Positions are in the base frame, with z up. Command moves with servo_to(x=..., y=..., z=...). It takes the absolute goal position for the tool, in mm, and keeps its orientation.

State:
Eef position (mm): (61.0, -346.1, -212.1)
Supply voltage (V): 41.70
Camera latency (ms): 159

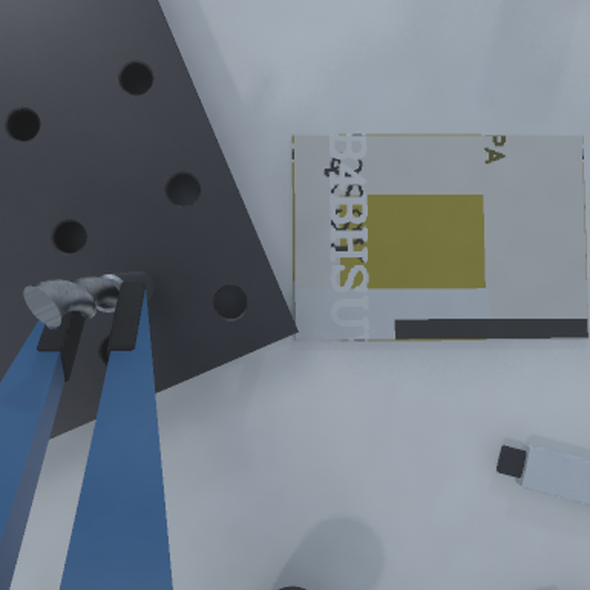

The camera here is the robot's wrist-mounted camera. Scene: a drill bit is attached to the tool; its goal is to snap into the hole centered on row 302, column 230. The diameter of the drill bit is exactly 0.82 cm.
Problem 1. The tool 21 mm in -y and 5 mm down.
servo_to(x=61.0, y=-367.1, z=-217.1)
